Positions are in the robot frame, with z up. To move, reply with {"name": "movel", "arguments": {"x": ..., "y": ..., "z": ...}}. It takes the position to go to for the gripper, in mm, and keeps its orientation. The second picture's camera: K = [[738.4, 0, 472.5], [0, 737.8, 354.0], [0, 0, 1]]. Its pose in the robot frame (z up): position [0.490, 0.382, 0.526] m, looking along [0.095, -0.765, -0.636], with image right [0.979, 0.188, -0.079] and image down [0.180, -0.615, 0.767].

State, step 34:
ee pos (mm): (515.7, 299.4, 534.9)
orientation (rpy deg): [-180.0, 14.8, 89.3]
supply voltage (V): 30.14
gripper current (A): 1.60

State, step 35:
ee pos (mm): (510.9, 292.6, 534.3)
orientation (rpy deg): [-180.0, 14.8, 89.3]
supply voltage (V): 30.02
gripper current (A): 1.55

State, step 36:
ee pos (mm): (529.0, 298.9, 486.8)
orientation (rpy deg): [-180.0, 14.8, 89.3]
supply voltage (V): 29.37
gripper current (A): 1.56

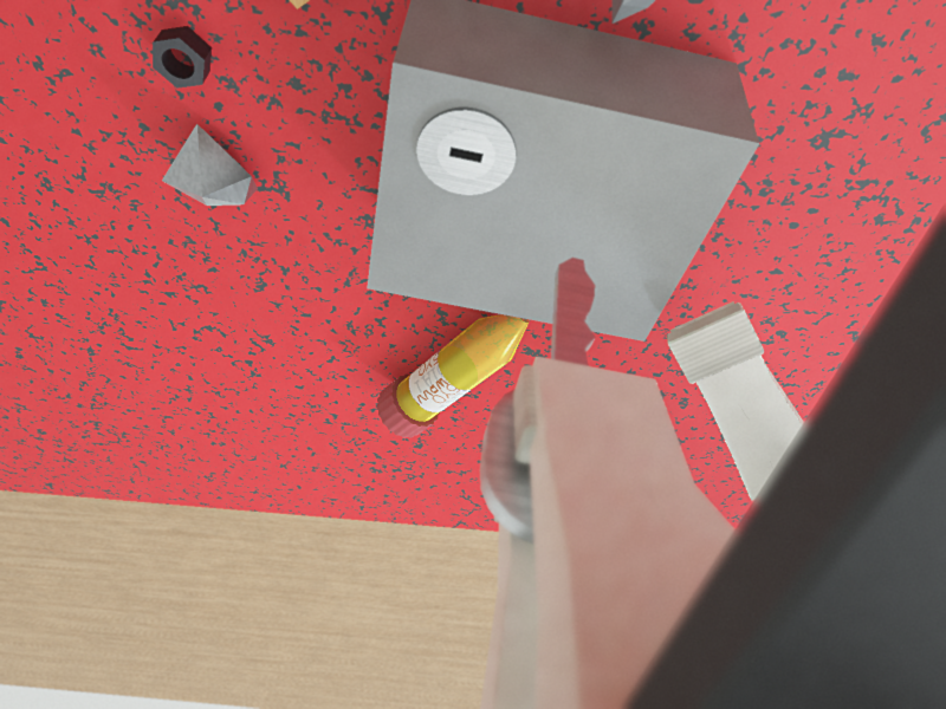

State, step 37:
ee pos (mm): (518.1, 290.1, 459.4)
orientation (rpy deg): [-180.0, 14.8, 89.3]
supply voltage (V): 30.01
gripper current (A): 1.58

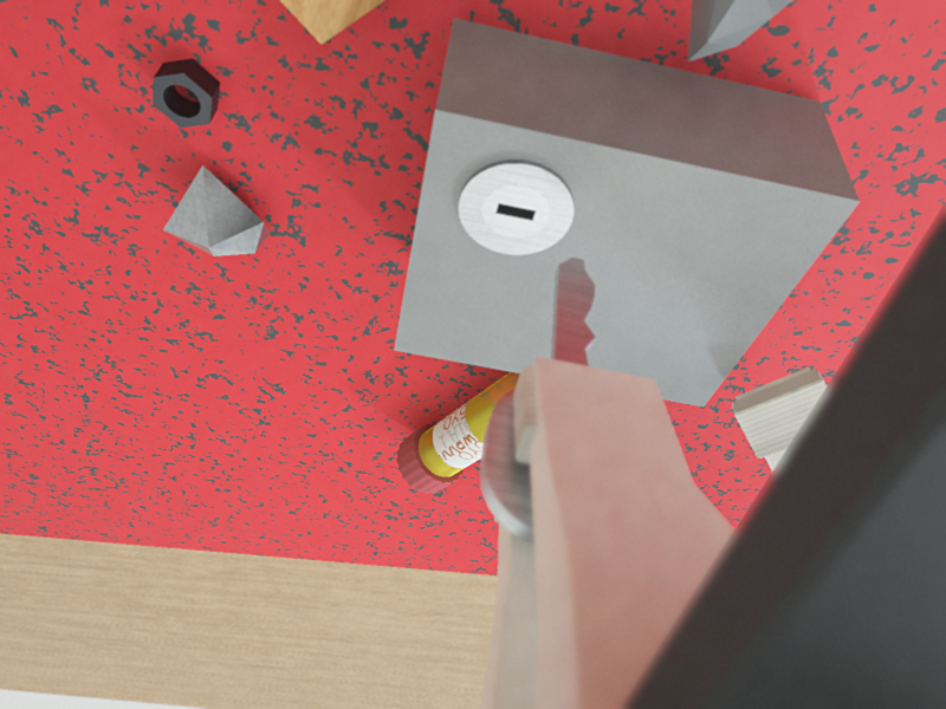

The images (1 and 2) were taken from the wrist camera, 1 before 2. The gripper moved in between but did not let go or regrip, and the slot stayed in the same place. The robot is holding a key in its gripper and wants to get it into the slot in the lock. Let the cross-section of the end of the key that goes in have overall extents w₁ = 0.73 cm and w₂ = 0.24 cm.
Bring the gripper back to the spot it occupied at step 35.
{"name": "movel", "arguments": {"x": 510.9, "y": 292.6, "z": 534.3}}

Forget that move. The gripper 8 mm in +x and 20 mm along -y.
{"name": "movel", "arguments": {"x": 526.1, "y": 270.1, "z": 459.4}}
